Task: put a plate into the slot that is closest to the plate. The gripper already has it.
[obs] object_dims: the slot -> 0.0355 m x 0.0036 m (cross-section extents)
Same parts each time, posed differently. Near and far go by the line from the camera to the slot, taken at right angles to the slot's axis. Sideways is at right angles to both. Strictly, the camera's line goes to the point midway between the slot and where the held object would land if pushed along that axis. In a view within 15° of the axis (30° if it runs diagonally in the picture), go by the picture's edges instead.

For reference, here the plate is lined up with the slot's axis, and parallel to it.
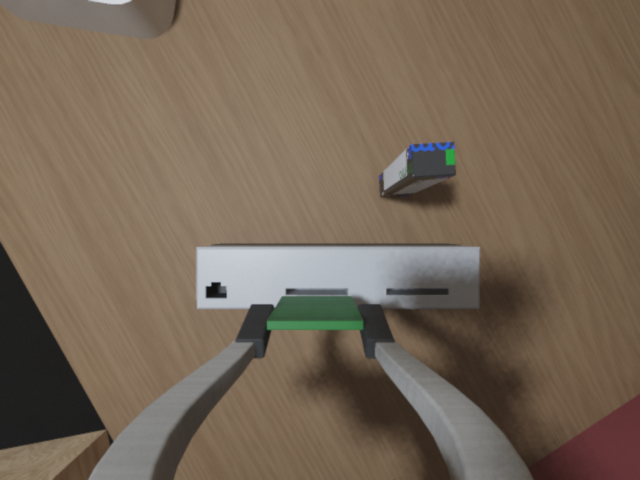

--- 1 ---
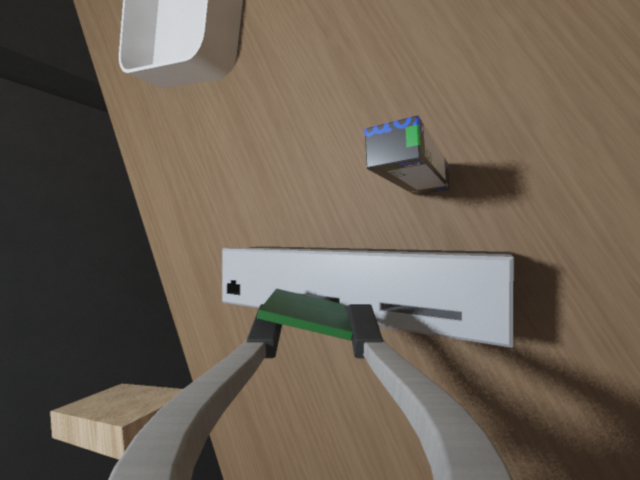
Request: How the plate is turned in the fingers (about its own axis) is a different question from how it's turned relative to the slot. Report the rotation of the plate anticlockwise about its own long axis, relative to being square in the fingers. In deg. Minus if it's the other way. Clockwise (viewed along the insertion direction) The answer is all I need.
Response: -14
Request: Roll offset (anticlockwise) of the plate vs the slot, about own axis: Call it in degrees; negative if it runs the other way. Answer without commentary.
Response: -14
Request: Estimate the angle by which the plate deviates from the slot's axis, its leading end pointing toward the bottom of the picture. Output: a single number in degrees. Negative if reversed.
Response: -11
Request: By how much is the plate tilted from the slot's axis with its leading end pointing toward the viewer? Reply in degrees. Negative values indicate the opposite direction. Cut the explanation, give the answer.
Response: -28
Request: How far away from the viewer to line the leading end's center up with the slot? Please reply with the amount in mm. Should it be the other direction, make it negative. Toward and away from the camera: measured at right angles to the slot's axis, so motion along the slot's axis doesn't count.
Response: 6

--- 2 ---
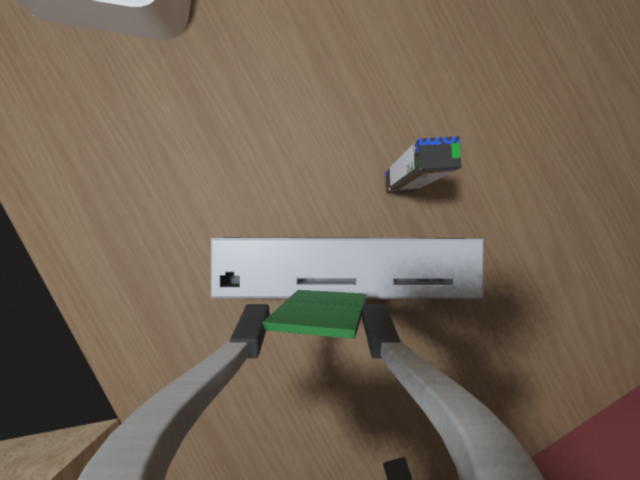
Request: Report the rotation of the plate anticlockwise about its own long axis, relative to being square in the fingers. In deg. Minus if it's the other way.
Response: 1
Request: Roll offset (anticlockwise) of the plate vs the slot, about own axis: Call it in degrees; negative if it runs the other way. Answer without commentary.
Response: 0
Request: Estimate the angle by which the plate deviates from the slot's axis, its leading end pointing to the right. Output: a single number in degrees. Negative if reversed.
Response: 14
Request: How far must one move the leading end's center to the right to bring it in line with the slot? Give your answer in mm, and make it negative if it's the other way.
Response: -2
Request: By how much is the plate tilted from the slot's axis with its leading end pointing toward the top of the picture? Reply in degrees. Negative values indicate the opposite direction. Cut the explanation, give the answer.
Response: 7
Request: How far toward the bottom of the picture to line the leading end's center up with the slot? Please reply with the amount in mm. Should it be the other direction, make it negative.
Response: -3
